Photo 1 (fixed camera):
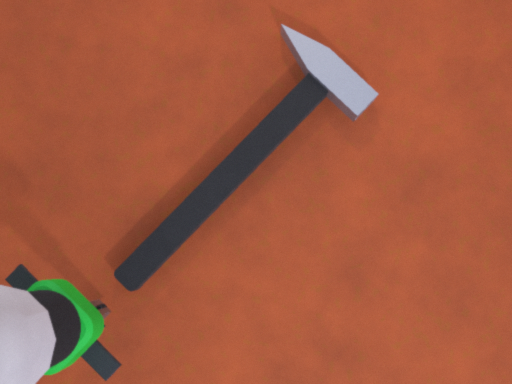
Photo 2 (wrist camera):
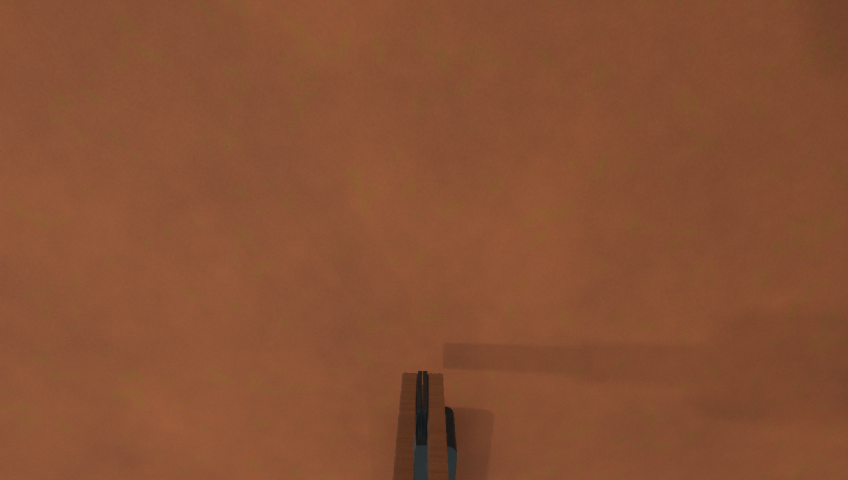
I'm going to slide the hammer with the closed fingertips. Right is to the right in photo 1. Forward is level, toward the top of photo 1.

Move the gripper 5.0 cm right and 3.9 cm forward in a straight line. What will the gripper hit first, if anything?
The hammer
